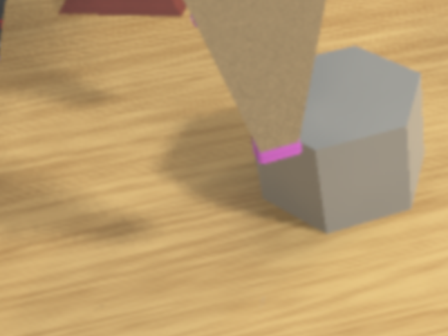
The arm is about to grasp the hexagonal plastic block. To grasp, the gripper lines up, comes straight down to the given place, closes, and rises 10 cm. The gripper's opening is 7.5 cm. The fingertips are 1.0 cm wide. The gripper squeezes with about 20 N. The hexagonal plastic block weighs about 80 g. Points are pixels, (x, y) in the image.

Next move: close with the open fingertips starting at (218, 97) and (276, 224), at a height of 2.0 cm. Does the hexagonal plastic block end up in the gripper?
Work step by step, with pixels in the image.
Way in: clear.
The fingers overlap it by 1.6 cm from their tips.
They meet a corner or a slope.
That's too steep for friction to hold.
Answer: No
